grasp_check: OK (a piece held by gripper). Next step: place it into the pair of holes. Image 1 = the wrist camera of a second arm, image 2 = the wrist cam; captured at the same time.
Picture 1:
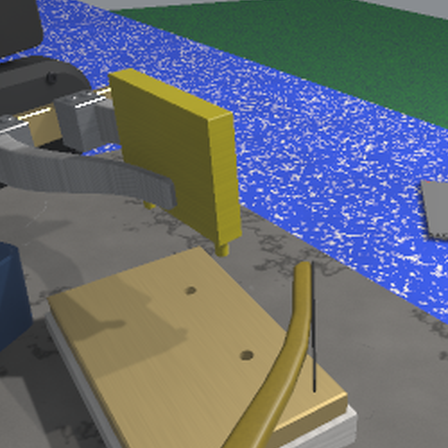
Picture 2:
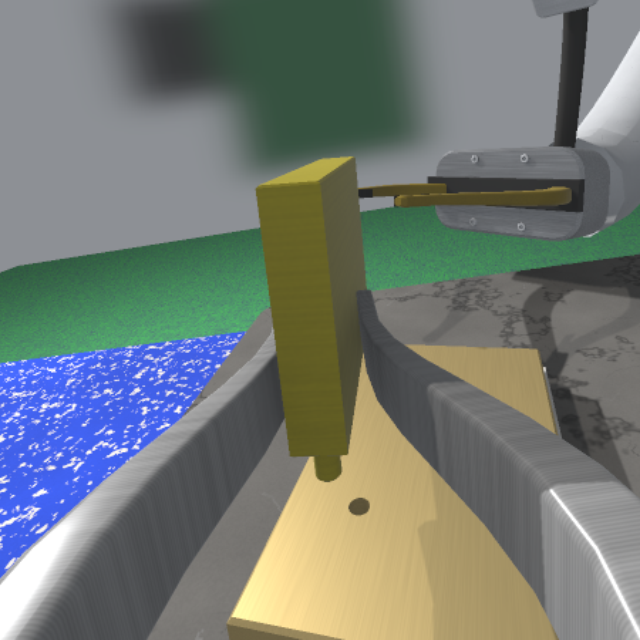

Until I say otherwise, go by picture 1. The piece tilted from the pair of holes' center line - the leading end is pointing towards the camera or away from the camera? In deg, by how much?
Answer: Away, 1°
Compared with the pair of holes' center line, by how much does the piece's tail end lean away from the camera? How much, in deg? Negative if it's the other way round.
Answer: -1
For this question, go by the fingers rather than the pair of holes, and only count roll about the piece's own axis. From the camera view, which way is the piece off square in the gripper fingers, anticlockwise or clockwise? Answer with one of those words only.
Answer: clockwise
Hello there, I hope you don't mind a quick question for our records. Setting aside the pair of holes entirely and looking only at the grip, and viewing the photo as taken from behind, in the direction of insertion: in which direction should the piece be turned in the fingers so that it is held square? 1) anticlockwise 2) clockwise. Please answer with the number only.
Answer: 1
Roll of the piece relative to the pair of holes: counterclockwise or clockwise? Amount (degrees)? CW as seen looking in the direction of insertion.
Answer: Counterclockwise, 10°
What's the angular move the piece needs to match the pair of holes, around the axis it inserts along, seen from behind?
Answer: 10 degrees clockwise
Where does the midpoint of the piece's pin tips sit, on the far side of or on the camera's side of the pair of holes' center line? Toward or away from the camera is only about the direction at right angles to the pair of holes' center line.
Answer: Far side
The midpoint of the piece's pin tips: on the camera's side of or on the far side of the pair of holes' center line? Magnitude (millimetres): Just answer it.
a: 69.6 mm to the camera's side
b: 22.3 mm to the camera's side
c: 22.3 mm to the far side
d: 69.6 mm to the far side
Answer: c
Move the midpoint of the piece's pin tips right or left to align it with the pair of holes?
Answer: Right
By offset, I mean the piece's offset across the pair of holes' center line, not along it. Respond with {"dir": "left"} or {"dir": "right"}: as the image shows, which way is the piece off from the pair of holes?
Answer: {"dir": "left"}
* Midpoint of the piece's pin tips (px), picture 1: [184, 229]
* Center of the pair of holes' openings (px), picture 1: [216, 320]
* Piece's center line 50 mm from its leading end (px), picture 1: [167, 104]
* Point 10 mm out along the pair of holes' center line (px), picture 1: [213, 300]
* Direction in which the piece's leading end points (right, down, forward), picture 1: [0.00, 0.81, 0.58]
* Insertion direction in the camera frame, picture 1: [0.02, 0.83, 0.56]
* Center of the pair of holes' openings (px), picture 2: [379, 440]
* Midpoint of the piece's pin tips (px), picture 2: [343, 399]
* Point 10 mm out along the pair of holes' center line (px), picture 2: [376, 410]
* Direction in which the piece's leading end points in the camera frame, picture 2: [0.08, 0.98, 0.19]
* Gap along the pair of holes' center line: 29.1 mm
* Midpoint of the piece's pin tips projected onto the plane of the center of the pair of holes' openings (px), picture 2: [355, 504]
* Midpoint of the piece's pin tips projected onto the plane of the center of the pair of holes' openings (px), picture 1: [192, 290]
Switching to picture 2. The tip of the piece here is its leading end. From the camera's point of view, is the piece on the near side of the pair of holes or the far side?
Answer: The near side.
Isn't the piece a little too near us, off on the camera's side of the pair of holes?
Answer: Yes
